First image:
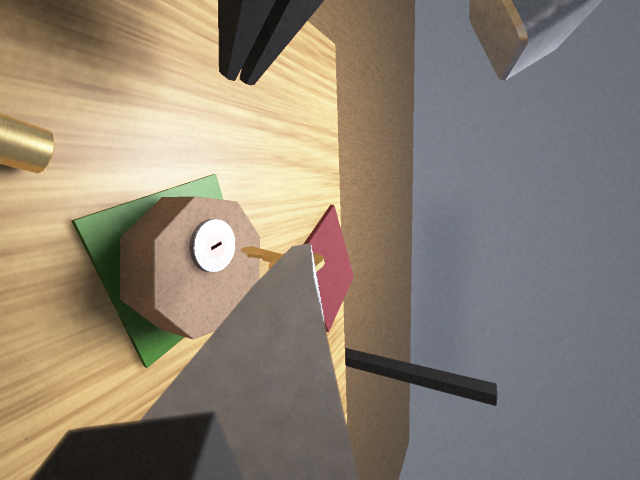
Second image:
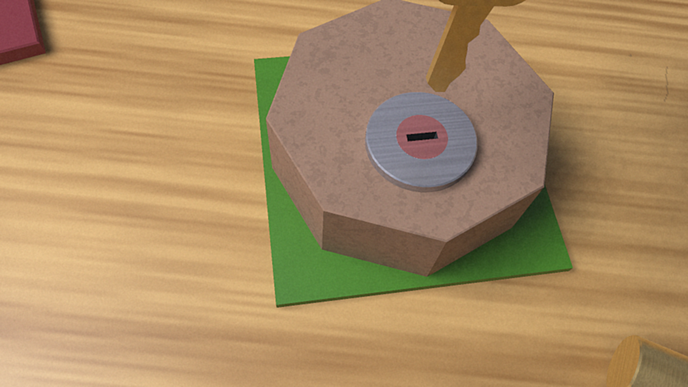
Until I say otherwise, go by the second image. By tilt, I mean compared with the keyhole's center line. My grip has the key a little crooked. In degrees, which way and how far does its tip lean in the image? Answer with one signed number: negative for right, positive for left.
4°
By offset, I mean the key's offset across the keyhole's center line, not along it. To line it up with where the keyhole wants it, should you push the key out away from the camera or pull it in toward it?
Pull in
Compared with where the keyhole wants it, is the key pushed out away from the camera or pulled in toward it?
Pushed out
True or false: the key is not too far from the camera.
False
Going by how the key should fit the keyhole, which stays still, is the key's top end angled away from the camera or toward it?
The top end is angled 7 degrees away from the camera.
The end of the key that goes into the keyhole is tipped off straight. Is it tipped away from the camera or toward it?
toward
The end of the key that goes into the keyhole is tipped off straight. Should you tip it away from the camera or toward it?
away
